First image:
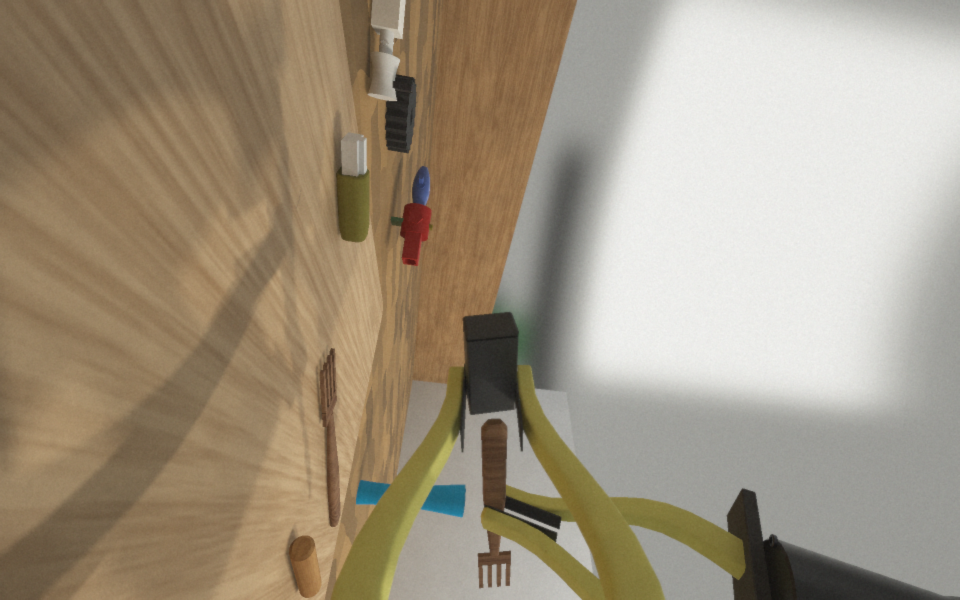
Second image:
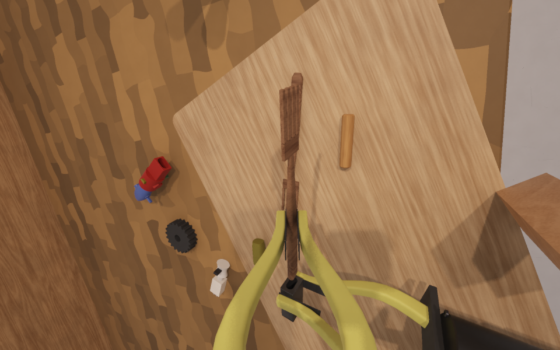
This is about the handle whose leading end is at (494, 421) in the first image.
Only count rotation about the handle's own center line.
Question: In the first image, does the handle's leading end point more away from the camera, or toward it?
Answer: toward

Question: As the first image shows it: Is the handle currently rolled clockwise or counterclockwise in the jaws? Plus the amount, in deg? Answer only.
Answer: 27° counterclockwise
